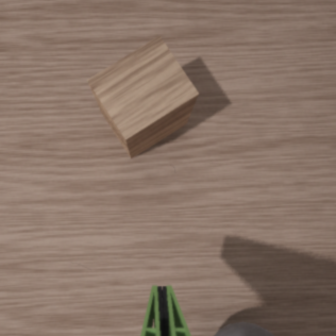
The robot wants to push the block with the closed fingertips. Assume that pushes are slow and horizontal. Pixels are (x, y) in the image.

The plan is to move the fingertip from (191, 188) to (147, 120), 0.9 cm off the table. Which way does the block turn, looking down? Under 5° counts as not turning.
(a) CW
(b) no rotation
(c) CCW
b
